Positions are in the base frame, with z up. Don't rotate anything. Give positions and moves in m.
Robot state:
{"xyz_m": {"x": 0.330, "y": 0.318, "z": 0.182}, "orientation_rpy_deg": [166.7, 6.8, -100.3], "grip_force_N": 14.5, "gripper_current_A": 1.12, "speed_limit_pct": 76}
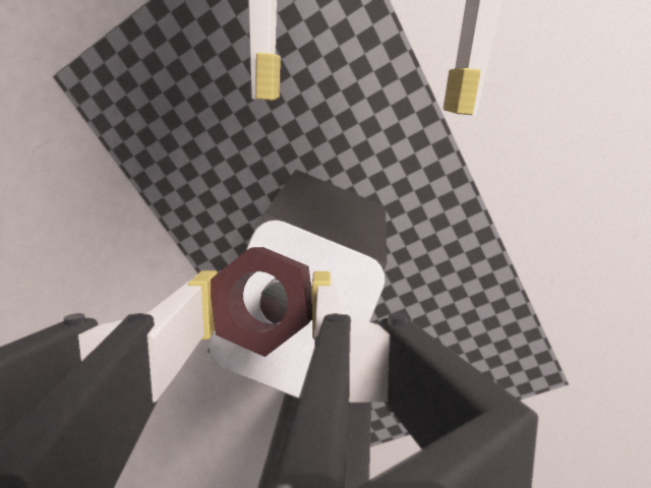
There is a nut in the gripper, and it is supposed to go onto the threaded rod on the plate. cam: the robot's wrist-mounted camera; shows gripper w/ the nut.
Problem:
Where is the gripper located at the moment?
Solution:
{"x": 0.330, "y": 0.318, "z": 0.182}
